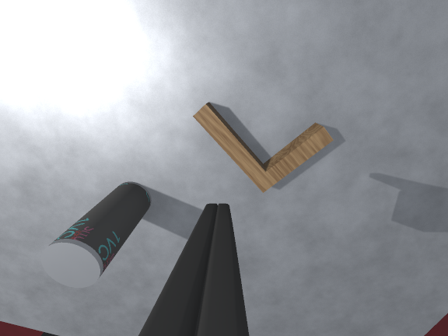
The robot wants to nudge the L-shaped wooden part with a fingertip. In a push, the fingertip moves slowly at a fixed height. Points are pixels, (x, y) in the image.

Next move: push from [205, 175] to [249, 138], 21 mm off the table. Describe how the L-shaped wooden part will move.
It slides, and turns clockwise by about 20° (seen from above).
